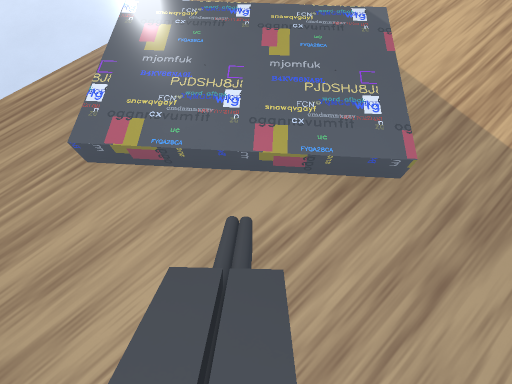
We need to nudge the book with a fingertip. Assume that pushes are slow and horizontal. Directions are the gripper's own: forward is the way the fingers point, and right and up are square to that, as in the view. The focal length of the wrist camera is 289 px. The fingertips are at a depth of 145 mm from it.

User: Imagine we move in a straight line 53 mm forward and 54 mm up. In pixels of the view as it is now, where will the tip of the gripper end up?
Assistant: (245, 115)

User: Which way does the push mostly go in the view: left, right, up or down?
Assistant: up

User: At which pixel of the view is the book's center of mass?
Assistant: (248, 78)

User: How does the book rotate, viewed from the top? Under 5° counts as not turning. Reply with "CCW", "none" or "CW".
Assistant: none
